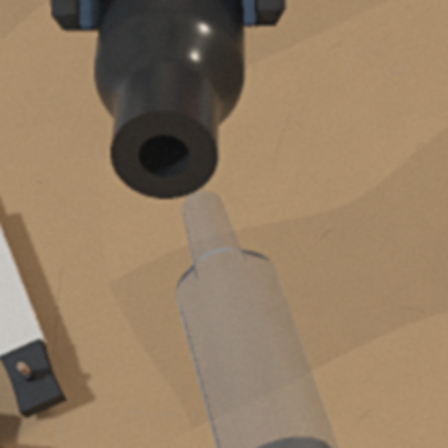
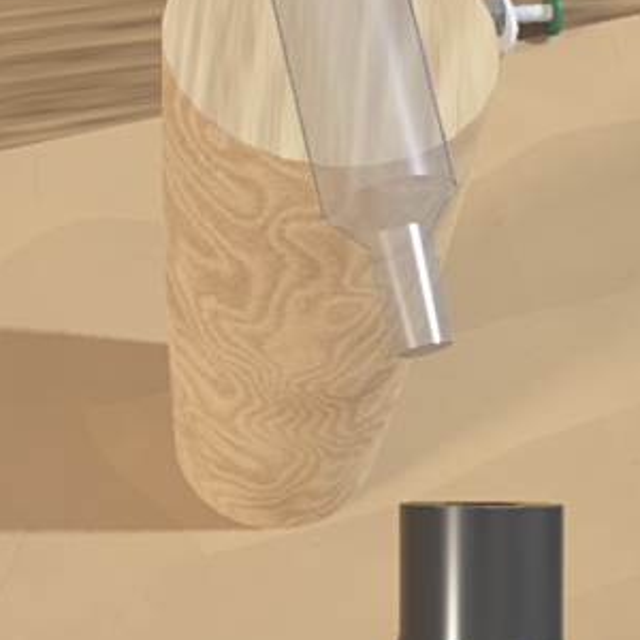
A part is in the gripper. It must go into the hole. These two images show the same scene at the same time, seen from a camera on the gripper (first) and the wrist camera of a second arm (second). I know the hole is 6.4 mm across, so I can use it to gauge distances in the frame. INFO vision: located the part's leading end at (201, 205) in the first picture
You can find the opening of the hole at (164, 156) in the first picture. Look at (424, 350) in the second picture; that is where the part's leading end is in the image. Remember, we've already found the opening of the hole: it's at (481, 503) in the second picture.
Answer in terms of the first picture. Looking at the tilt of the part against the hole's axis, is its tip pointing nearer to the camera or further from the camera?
Nearer

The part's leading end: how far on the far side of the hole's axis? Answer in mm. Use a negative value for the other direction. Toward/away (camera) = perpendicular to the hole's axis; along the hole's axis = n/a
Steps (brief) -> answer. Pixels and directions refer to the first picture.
The first picture: tip at (201, 205), hole at (164, 156)
The second picture: tip at (424, 350), hole at (481, 503)
Let g be the gap along the axis, d the offset away from the first picture's camera, and s the offset to the right in the first picture
s ≈ 4.6 mm
In the first picture it looks 5.3 mm out along the axis: 0.59 g + 0.81 d - 0.02 s = 5.3
In the second picture it looks 12.2 mm out along the axis: 1.0 g + 0.04 d = 12.2
Solving: g = 12.3 mm, d = -2.3 mm
Answer: -2.3

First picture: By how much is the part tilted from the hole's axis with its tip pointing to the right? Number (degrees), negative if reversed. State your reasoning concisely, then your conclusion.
Tip at (201, 205)
30 mm back along its center line: (266, 416)
If it were straight, that would be at (196, 397)
The difference has a component of 72.0 px to the right
At about 10.24 px/mm, that's 72.0 / 10.24 = 7.0 mm
Its rear end leans asin(7.0 / 30) = 13° that way, so its tip points to the left
Answer: -13

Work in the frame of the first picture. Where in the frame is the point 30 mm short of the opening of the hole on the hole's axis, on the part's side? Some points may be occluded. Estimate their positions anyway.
(153, 325)

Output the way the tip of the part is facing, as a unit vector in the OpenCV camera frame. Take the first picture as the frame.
[-0.22, -0.74, 0.64]

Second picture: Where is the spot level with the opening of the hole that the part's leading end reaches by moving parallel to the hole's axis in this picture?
(423, 504)

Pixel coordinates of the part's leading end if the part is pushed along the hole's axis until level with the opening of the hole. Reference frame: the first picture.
(203, 142)

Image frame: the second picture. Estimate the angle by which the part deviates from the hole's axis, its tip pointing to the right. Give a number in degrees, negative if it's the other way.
14

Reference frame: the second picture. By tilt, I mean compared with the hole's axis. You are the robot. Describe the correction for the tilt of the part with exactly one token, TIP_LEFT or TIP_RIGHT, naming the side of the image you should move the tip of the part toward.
TIP_LEFT

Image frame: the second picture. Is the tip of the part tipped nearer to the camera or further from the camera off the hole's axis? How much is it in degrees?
6 degrees nearer

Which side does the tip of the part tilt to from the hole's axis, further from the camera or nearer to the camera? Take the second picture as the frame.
Nearer
